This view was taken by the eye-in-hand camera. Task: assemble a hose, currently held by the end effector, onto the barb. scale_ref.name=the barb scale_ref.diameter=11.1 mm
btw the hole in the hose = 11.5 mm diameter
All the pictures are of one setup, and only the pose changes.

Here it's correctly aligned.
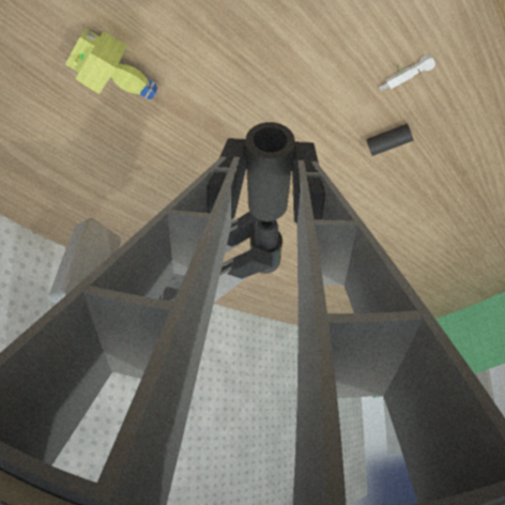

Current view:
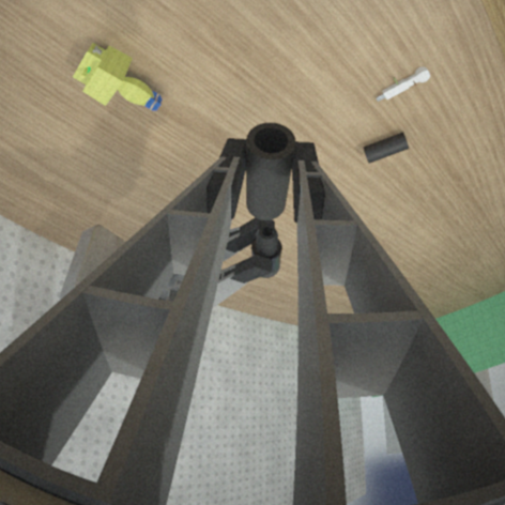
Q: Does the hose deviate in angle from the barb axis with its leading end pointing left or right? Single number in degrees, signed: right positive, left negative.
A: -2

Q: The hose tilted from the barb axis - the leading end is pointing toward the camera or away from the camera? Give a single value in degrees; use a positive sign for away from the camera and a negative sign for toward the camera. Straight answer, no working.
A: 1

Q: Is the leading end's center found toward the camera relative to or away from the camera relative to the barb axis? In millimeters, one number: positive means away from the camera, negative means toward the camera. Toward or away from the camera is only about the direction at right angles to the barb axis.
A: -2
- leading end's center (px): [265, 203]
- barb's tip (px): [267, 231]

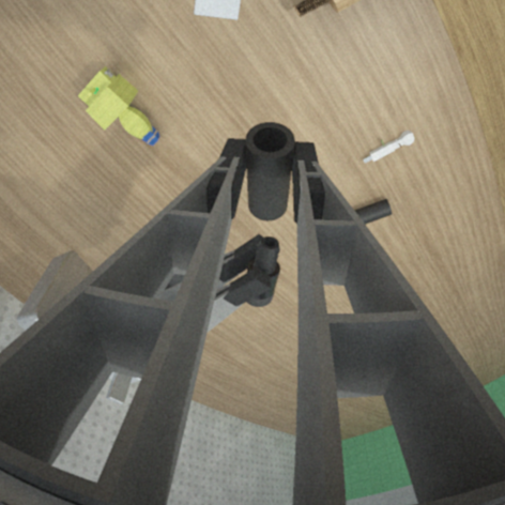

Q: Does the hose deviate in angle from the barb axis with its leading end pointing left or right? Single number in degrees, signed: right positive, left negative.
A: 4

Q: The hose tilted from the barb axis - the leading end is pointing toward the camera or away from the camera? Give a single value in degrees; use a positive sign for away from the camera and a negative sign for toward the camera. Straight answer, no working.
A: 19

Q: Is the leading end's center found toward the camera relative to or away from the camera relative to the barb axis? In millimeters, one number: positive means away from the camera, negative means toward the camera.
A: -4
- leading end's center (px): [267, 204]
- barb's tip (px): [270, 242]

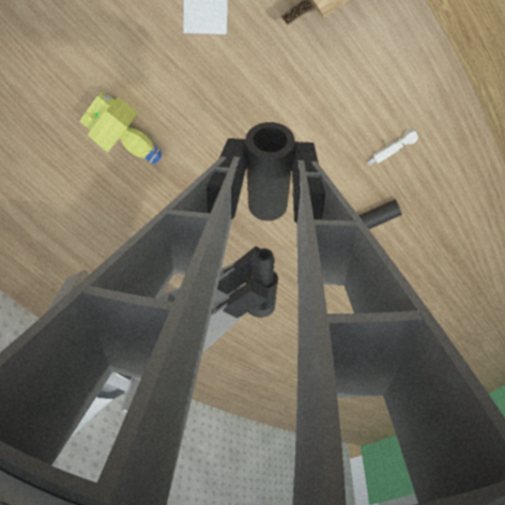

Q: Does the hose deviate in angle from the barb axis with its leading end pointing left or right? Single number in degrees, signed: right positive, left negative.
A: 1

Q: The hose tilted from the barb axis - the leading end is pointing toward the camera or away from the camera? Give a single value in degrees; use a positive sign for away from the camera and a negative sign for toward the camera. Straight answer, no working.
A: 19

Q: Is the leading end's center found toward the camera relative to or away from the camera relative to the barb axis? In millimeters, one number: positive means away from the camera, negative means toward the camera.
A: -2
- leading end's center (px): [267, 204]
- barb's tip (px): [264, 254]
